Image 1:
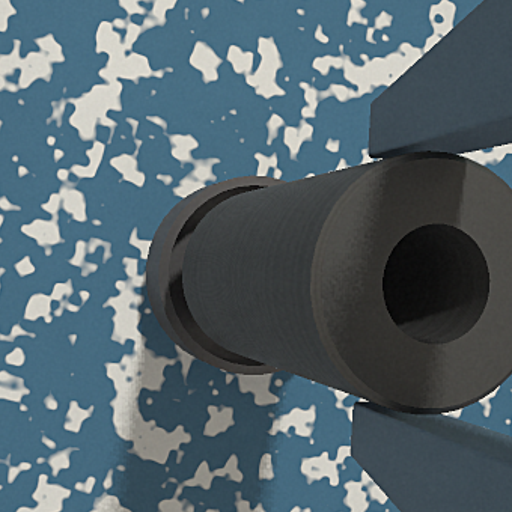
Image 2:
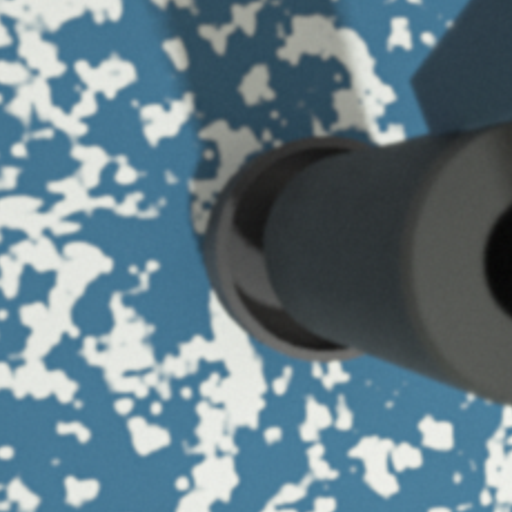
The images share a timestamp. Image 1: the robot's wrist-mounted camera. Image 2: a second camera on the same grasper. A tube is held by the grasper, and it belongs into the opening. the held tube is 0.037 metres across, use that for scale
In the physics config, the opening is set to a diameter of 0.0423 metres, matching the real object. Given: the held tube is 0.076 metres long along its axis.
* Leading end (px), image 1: (263, 274)
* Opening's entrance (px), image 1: (256, 275)
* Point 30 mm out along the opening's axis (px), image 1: (302, 279)
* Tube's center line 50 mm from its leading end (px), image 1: (358, 279)
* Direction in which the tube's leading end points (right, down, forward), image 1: [-0.31, -0.05, 0.95]
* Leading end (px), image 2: (356, 248)
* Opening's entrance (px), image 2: (329, 249)
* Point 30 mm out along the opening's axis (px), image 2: (376, 252)
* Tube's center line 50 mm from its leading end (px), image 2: (458, 255)
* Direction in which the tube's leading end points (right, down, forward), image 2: [-0.31, -0.05, 0.95]
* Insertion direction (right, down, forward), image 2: [-0.31, -0.04, 0.95]
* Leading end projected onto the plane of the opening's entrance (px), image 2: (339, 247)
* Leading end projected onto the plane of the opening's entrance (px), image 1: (248, 273)

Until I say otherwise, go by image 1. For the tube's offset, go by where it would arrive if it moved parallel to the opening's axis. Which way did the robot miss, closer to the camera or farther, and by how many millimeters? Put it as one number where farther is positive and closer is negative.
-2.2 mm

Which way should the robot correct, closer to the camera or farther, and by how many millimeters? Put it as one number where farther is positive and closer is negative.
+2.2 mm

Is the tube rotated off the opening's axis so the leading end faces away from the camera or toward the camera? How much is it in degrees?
0°

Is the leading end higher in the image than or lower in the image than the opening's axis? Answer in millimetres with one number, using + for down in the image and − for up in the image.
-0.4

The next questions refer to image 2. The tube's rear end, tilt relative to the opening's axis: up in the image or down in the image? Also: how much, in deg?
0°

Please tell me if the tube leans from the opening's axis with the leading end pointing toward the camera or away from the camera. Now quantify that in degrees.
0°
